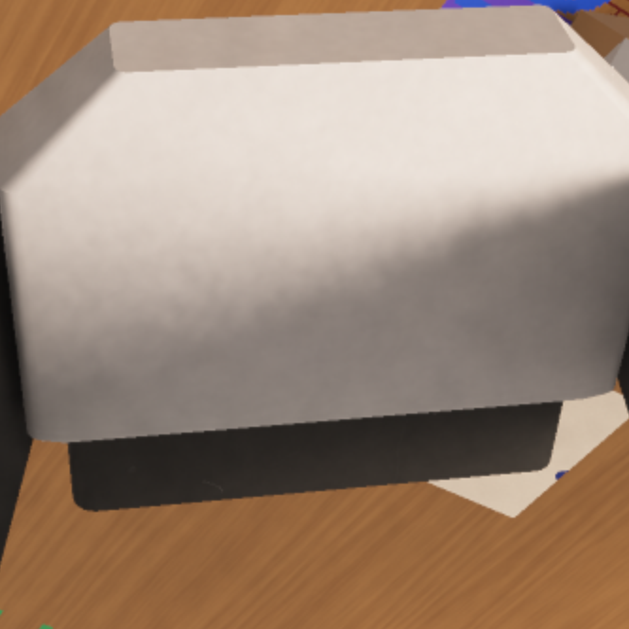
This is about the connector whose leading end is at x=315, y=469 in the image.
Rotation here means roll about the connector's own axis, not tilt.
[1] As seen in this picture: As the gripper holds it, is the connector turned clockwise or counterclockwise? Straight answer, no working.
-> Counterclockwise
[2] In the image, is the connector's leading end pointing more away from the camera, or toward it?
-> Away
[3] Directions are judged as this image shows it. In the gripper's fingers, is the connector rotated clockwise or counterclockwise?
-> Counterclockwise
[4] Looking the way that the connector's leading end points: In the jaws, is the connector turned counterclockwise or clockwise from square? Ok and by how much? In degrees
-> 9° counterclockwise
